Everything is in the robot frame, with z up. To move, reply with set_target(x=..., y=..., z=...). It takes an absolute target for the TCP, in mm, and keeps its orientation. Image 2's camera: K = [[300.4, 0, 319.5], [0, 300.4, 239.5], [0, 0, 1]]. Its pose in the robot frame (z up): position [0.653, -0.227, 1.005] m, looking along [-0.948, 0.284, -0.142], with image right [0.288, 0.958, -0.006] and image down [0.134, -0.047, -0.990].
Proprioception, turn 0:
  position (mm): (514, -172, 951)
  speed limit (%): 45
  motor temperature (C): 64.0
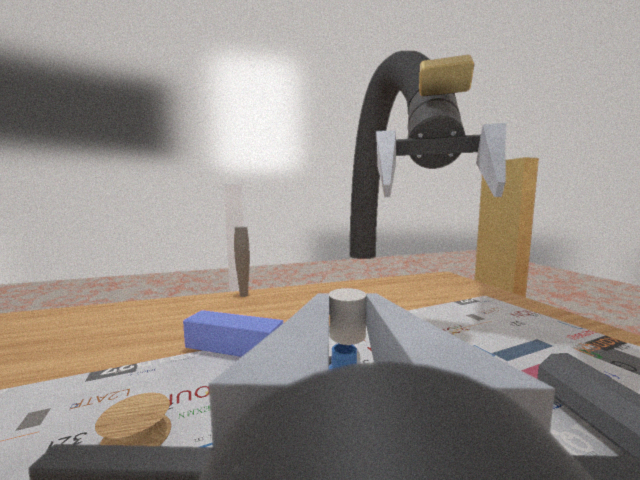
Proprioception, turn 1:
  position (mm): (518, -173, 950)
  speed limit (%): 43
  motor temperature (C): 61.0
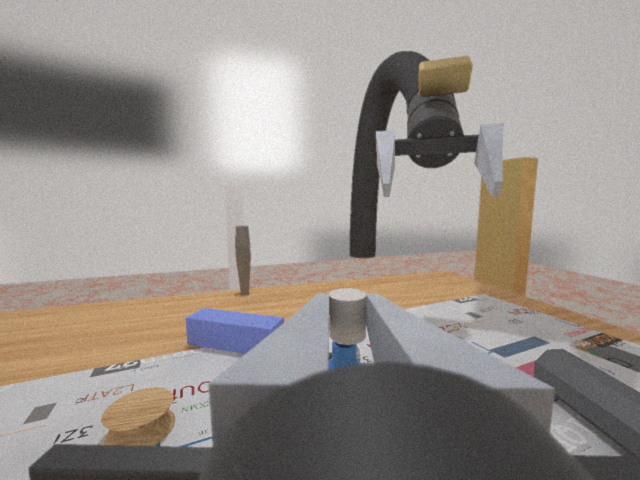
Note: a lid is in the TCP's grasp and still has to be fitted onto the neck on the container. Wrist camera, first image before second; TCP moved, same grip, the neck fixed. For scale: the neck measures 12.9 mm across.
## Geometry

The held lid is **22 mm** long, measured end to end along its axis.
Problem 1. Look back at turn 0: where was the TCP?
(514, -172, 951)
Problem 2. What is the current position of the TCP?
(518, -173, 950)
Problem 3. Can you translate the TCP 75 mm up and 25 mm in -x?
set_target(x=493, y=-173, z=1025)
